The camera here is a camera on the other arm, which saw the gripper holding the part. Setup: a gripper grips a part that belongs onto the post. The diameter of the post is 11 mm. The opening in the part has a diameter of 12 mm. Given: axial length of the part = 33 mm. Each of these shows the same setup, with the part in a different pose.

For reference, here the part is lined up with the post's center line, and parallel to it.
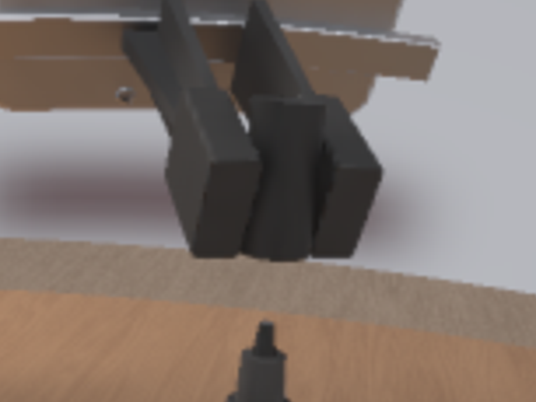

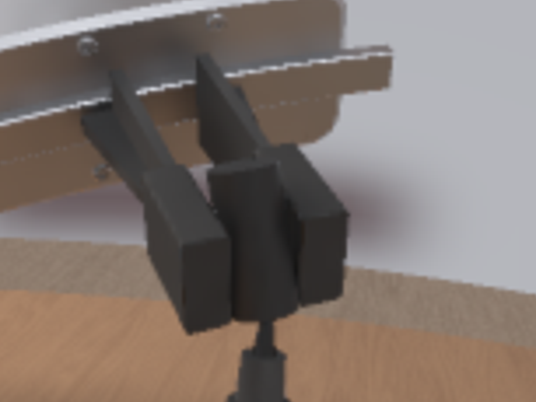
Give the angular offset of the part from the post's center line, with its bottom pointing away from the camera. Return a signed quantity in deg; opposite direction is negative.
2
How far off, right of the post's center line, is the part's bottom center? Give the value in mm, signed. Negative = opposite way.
-1
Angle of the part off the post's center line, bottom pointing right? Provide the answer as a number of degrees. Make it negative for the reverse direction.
13
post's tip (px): (266, 322)

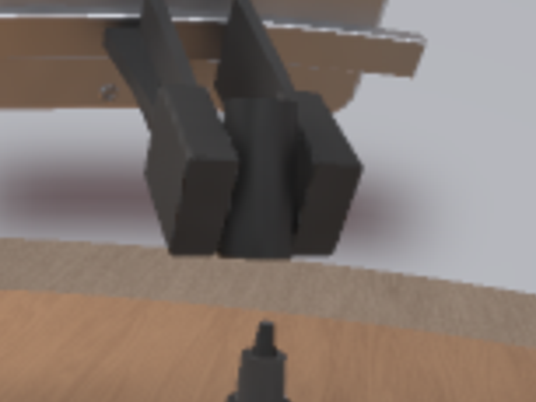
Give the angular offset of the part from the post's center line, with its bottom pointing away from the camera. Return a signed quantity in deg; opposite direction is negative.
-12
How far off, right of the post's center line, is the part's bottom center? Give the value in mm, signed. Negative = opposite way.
-4
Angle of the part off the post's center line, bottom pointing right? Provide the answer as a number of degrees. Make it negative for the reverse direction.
3
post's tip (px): (266, 322)

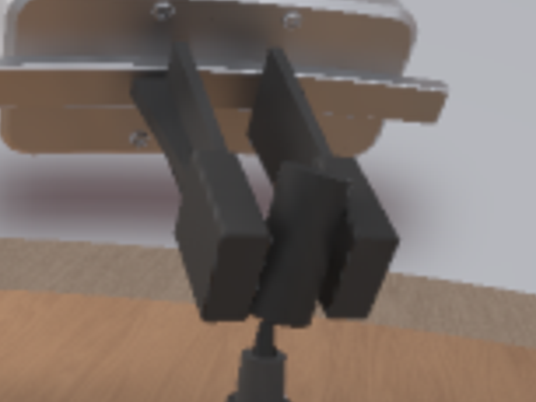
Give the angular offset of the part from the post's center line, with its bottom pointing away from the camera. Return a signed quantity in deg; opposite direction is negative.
-3
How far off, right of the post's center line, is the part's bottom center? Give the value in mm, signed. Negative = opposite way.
2
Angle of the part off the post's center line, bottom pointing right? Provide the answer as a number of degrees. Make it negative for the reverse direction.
-9
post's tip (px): (266, 322)

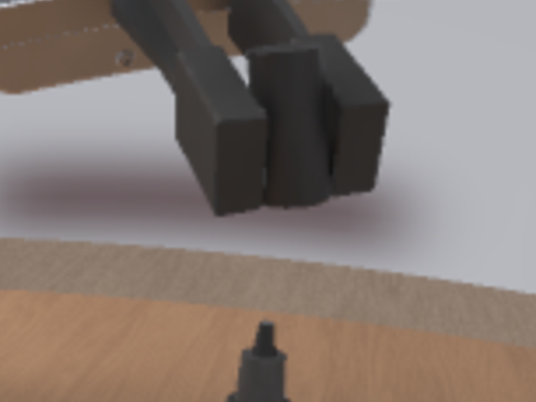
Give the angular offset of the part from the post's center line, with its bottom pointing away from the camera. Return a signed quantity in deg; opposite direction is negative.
6
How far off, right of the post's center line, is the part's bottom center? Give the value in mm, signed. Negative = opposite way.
3
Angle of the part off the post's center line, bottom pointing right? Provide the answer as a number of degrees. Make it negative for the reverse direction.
10
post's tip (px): (266, 322)

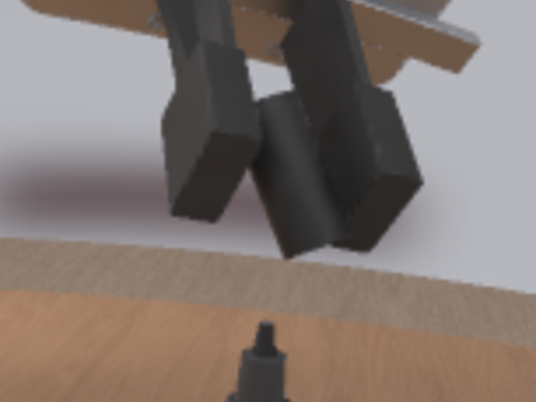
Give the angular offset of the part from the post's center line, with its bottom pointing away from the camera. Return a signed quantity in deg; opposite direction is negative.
-11
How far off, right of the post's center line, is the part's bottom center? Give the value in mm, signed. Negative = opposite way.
9
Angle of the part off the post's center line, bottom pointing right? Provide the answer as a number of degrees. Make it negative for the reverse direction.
27
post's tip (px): (266, 322)

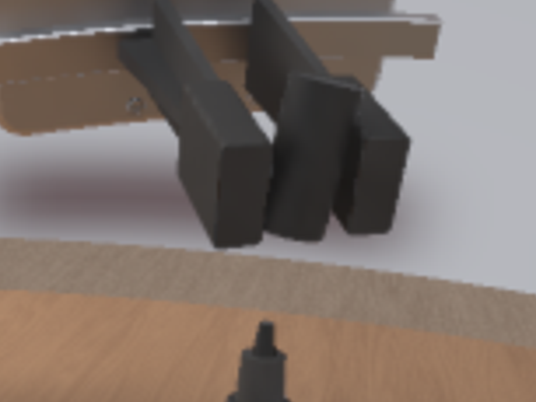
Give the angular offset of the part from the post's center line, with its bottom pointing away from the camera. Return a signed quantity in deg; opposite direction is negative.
1
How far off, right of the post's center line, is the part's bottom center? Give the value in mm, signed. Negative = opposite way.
3
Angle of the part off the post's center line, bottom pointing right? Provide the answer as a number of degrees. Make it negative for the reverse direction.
-8
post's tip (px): (266, 322)

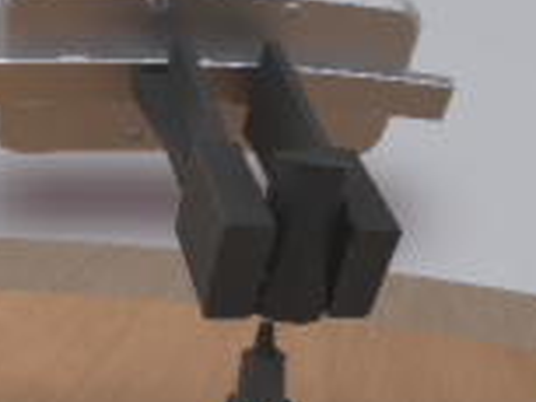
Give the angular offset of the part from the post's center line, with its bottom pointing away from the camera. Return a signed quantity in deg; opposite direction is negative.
1
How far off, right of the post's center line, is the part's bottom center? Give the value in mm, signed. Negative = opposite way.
4
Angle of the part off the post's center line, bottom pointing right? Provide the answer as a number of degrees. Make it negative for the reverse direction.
-3
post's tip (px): (266, 322)
